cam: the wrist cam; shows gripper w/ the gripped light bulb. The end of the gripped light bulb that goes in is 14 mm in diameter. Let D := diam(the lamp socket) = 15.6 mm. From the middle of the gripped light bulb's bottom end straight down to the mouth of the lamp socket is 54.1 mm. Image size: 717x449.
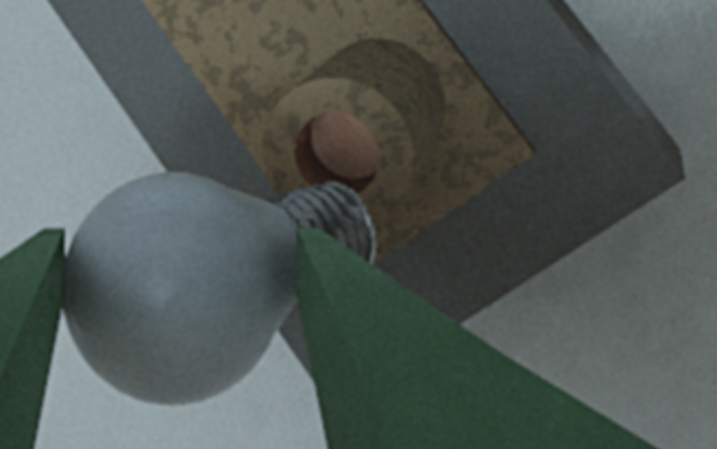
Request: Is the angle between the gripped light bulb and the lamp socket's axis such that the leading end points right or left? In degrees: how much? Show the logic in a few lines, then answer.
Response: Leading end at (340, 230)
30 mm back along its center line: (176, 284)
If it were straight, that would be at (290, 304)
The difference has a component of 125.0 px left
At about 7.95 px/mm, that's 125.0 / 7.95 = 15.7 mm
Its tail end leans asin(15.7 / 30) = 32° that way, so its leading end points right
=> right, 32 degrees

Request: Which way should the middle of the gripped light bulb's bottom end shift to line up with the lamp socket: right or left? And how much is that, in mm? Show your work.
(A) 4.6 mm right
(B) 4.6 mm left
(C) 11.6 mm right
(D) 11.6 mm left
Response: Leading end at (340, 230), lamp socket at (336, 154)
Gap along the axis ≈ 54.1 mm
Pushed straight in, it lands at (400, 141)
Its miss has a component of 64.4 px right
Scale that way ≈ 5.55 px/mm
Offset = 64.4 / 5.55 = 11.6 mm
=> D

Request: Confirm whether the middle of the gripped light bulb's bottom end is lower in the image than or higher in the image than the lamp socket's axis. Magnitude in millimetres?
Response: higher, 3.3 mm
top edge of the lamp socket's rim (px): (336, 111)
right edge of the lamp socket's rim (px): (379, 158)
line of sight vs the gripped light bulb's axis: 46 degrees
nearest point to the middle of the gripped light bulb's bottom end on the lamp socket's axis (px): (260, 245)
